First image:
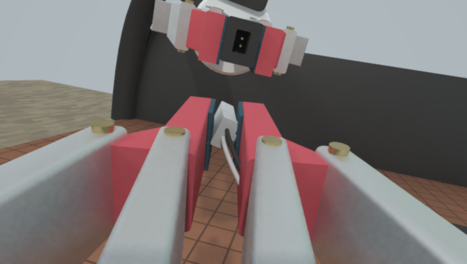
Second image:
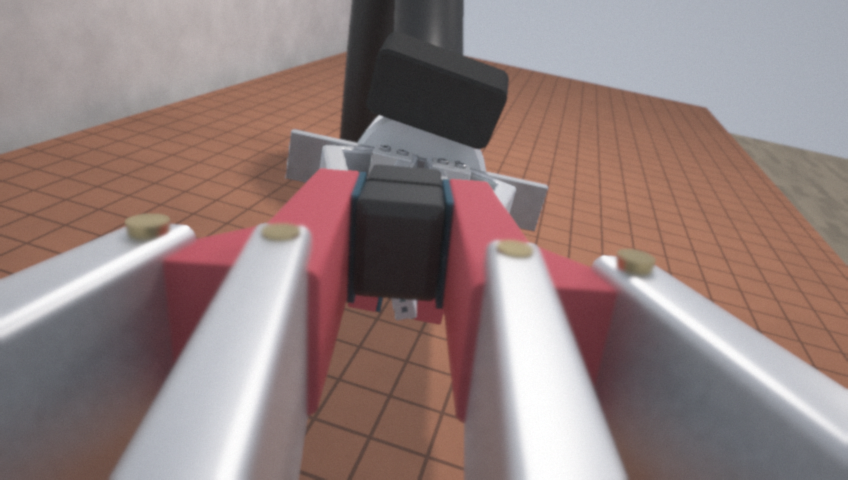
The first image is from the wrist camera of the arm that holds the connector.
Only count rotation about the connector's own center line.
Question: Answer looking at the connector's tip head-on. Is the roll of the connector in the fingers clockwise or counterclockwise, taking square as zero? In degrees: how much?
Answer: Counterclockwise, 21 degrees
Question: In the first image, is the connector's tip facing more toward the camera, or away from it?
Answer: Away
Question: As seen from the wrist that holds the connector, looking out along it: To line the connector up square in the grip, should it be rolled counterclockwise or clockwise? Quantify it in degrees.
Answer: Counterclockwise, 21 degrees
